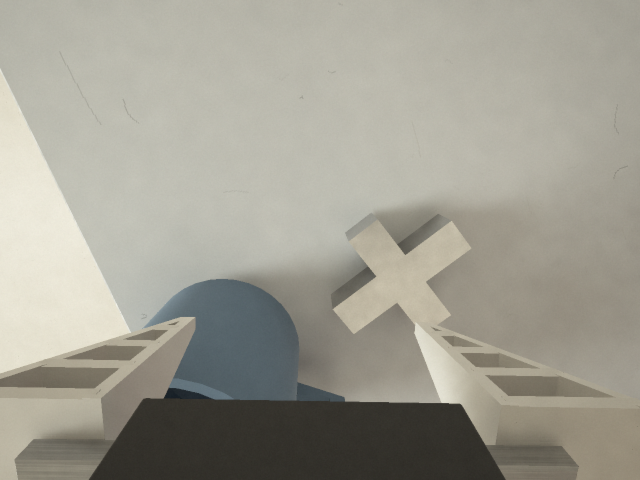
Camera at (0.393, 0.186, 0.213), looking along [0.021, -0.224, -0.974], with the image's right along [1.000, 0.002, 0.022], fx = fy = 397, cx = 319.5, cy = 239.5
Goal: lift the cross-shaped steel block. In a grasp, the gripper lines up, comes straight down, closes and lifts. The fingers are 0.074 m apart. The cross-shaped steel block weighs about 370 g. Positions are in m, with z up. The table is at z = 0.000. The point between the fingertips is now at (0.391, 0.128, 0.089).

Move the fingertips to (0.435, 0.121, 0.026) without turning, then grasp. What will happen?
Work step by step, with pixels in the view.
Open fingertips: (322, 280) and (469, 284)
Their height above the table: 0.026 m
Way in: clear.
Between the pads: nothing. They close 0.004 m short of it.
Answer: The fingers miss it, and close on air.

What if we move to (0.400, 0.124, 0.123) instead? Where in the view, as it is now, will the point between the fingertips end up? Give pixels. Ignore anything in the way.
(340, 395)
